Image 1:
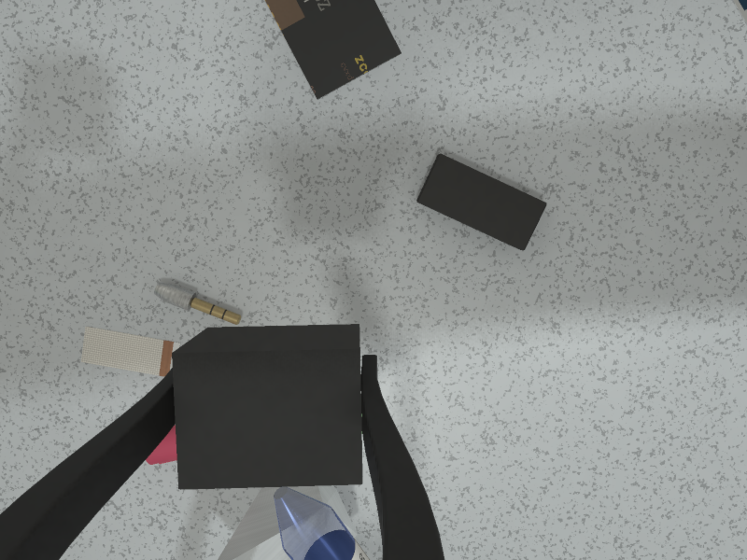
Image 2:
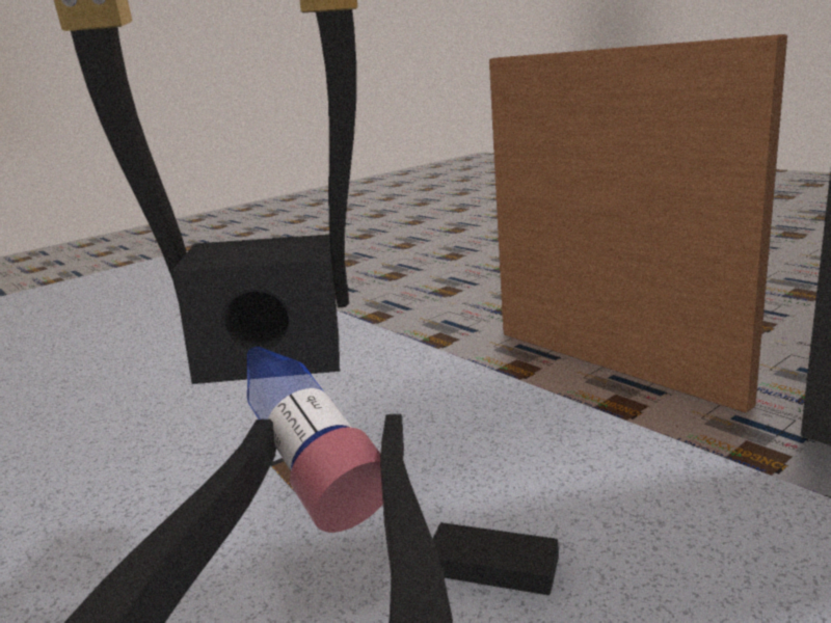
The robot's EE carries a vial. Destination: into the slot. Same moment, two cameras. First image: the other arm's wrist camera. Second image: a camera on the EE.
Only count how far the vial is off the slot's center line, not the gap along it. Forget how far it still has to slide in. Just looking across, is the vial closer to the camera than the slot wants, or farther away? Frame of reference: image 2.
farther away

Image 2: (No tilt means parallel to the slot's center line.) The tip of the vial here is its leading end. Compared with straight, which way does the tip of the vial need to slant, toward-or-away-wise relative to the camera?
Away from the camera

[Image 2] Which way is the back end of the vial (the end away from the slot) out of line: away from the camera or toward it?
Away from the camera

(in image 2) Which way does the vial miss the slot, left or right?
right

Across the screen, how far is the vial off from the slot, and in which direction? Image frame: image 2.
2.1 mm to the right

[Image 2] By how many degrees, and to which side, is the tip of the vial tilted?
31.6° to the left

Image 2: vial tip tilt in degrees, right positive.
-31.6
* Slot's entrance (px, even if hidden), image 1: [277, 460]
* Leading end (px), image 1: [280, 492]
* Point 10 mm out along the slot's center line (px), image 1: [278, 491]
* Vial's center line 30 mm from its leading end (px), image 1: [325, 551]
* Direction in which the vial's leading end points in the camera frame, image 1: [-0.45, -0.80, -0.41]
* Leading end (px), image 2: [254, 353]
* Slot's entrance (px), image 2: [256, 322]
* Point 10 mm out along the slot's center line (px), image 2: [253, 333]
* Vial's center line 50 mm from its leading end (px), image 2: [327, 457]
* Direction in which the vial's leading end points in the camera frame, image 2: [-0.55, -0.53, 0.65]
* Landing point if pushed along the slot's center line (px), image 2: [258, 338]
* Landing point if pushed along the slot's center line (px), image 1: [279, 453]
